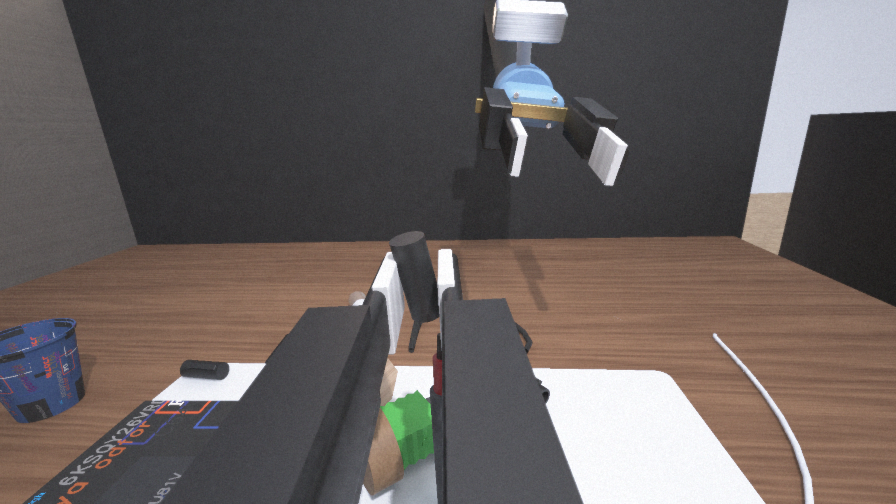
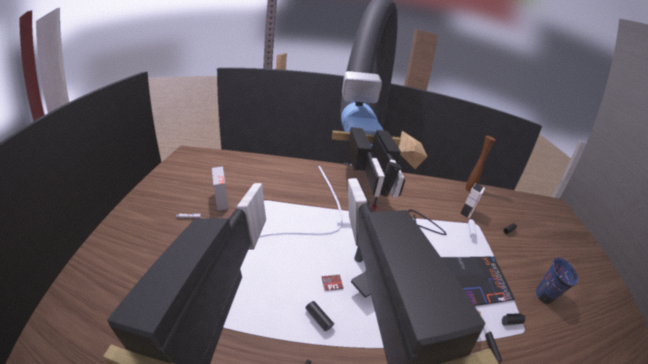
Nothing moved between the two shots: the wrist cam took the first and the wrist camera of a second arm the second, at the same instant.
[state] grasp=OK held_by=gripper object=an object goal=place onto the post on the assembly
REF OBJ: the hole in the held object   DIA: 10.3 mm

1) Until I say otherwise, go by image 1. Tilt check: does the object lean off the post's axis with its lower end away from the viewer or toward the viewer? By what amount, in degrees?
5.0° away

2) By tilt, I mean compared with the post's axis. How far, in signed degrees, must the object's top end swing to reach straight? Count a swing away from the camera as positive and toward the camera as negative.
+5.0°

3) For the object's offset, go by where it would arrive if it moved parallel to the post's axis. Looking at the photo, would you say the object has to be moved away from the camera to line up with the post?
No

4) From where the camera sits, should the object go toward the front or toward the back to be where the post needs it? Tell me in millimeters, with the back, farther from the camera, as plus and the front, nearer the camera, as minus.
-2.7 mm

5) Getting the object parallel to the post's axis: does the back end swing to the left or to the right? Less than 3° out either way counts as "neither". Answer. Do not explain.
right
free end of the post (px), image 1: (440, 334)
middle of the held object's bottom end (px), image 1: (427, 313)
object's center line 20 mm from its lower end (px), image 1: (416, 272)
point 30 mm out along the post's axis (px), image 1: (436, 268)
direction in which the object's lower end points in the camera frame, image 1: [0.22, 0.90, 0.39]
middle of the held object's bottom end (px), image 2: (382, 193)
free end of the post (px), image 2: (376, 198)
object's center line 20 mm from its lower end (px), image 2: (389, 177)
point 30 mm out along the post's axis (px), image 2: (382, 175)
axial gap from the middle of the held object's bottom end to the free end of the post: 8.9 mm
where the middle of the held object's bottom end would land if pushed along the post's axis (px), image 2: (380, 199)
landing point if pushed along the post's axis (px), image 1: (429, 332)

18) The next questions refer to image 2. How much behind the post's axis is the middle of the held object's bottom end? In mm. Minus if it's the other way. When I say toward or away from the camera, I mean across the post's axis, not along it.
-0.6

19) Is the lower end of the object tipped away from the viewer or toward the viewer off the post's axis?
toward

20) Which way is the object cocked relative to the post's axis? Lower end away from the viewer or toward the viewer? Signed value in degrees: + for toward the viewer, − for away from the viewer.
8.7
